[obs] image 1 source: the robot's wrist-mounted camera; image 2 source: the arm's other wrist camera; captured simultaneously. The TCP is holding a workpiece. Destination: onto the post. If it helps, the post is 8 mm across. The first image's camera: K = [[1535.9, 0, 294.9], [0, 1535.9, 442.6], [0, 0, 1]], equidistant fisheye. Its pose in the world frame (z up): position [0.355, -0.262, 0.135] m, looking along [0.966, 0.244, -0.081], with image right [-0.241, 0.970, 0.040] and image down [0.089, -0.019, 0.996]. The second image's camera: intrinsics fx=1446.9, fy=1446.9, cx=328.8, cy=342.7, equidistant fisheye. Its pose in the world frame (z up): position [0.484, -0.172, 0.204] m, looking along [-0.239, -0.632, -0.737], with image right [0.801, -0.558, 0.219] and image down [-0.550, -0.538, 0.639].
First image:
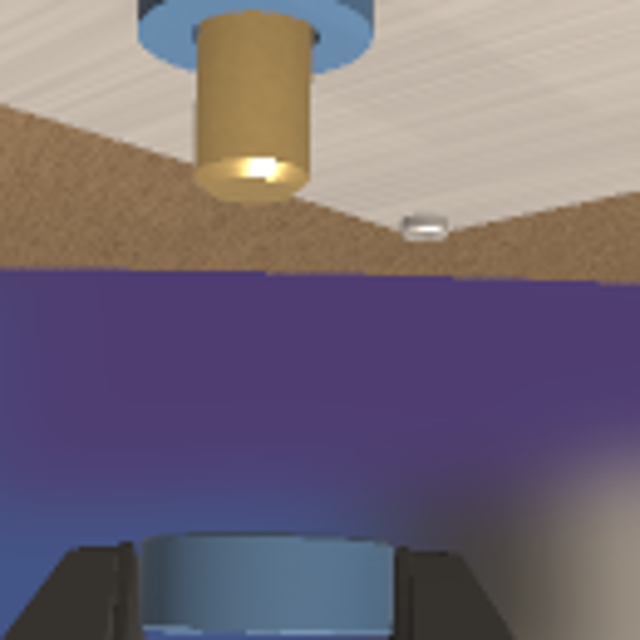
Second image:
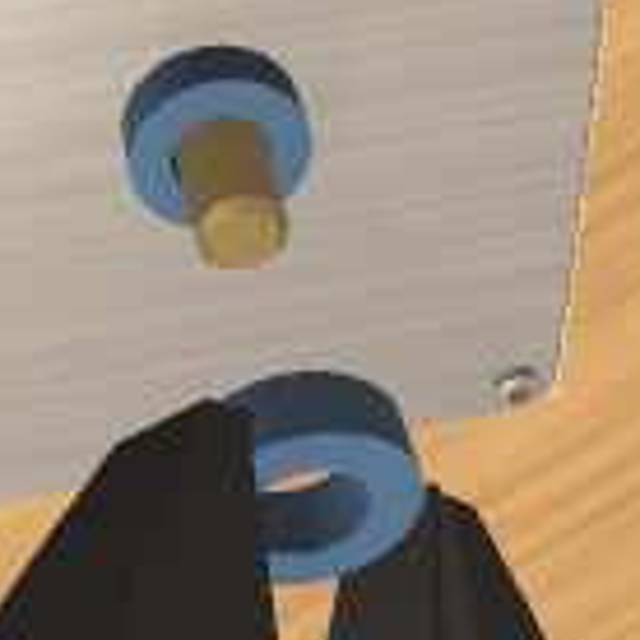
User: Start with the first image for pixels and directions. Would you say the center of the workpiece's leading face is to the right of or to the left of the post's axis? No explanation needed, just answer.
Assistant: Right
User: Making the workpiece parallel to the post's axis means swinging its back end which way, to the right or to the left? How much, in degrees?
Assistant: 0°
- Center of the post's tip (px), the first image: [251, 190]
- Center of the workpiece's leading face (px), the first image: [266, 542]
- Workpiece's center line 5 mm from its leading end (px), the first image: [265, 618]
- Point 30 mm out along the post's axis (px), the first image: [242, 635]
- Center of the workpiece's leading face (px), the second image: [290, 450]
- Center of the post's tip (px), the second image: [244, 240]
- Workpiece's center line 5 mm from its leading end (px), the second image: [304, 504]
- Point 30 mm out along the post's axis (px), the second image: [323, 523]
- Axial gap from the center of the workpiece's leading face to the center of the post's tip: 23.9 mm
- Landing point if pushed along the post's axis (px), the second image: [231, 233]
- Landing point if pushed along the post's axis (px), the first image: [272, 191]
